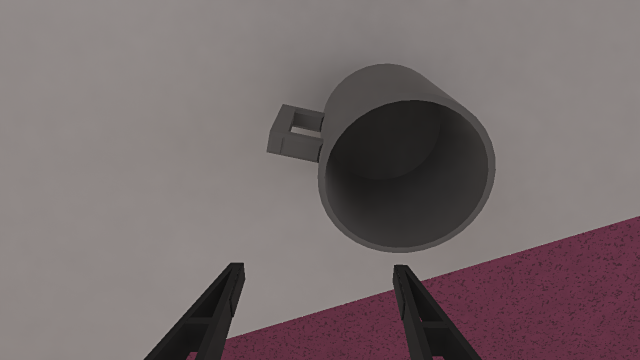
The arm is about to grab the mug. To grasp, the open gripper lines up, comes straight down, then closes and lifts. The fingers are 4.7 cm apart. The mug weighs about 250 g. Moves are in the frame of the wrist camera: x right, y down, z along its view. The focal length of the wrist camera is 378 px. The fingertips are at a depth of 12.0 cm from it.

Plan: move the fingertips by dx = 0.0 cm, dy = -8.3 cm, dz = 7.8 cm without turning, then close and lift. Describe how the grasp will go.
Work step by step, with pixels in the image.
Open fingertips: (273, 76) and (363, 76)
Their height above the table: 6.0 cm
Way in: a finger hits the mug at (383, 97).
Answer: A finger hits the mug on the way in.

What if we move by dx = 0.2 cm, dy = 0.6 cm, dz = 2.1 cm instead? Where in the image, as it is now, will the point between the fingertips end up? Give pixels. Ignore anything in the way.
(325, 274)

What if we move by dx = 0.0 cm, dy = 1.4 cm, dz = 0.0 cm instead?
(318, 315)
